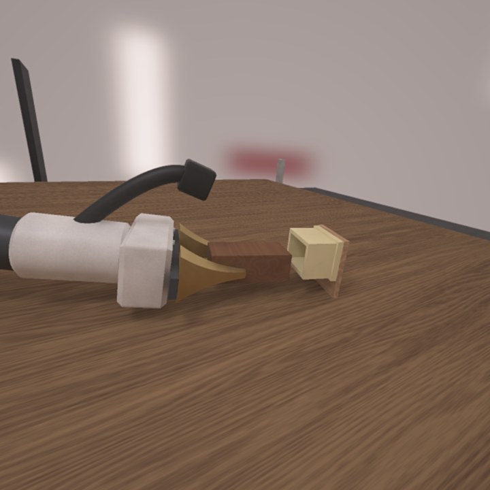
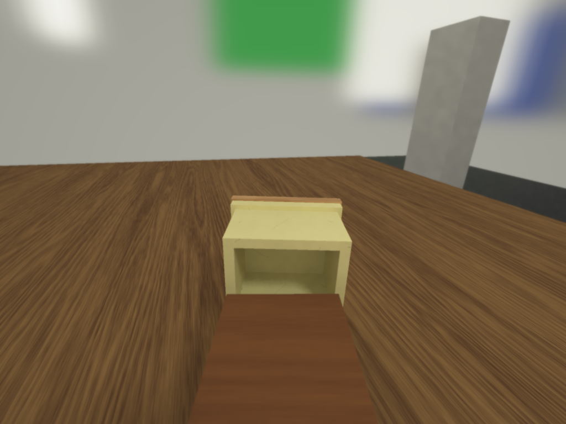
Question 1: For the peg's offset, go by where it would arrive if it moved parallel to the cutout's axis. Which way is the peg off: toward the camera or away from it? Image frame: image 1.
Away from the camera, 4 mm.

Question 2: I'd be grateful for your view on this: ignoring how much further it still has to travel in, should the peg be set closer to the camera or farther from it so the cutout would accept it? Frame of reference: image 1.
closer

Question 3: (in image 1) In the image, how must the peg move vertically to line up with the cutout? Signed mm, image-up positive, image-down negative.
+8 mm

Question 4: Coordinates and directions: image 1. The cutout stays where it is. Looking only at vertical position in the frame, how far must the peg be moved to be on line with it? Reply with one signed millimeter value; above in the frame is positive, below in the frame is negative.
+8 mm

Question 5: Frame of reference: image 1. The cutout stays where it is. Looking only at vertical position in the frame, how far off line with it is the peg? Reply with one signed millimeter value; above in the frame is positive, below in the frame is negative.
-8 mm

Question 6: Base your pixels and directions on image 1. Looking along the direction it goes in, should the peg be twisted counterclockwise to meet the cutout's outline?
No.
